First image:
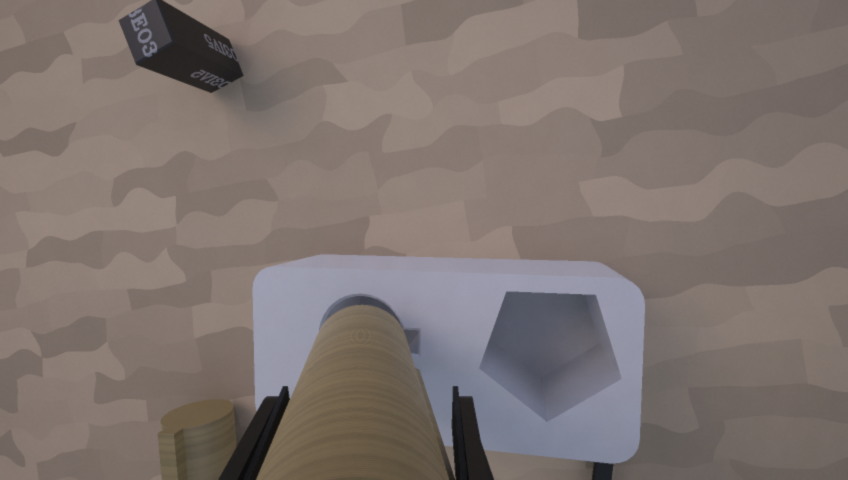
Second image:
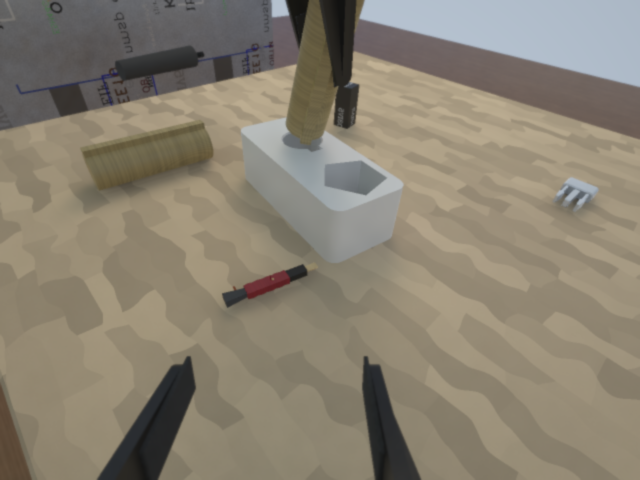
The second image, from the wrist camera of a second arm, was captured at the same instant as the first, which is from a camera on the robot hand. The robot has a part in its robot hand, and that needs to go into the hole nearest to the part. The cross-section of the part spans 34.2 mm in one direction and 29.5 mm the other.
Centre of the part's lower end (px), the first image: (361, 350)
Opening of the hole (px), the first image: (361, 339)
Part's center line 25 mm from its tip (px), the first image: (359, 379)
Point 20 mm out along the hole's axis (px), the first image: (339, 358)
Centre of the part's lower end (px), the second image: (305, 126)
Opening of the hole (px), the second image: (302, 139)
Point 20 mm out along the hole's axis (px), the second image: (302, 113)
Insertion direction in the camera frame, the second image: [-0.04, 0.75, 0.66]
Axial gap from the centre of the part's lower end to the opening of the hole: 12 mm
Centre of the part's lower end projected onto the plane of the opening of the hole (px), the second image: (304, 141)
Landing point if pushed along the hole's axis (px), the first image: (372, 340)
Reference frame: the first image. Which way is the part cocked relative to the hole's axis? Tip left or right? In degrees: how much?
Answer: 18 degrees left
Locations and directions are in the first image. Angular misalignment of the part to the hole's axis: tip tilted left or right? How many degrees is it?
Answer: 18 degrees left
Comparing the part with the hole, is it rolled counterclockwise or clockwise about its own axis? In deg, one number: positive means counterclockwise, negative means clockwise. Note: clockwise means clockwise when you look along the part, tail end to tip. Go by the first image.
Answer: -31
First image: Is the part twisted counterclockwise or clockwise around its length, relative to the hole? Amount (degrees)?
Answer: 31 degrees clockwise
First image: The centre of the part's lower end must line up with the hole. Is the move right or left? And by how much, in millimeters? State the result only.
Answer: 4 mm left
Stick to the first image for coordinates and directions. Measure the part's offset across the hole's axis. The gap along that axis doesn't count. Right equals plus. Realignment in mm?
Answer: -4 mm
